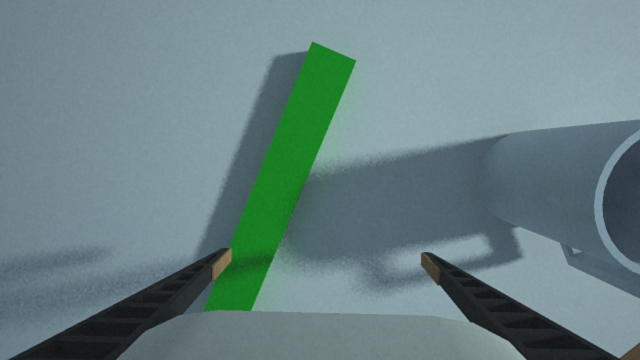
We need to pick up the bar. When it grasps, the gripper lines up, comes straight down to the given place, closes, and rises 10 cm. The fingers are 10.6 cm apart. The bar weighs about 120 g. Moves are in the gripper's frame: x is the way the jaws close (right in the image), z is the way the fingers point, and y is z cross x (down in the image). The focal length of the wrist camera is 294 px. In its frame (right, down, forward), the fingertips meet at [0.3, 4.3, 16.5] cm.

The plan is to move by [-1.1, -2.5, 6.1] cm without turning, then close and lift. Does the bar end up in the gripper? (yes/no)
yes
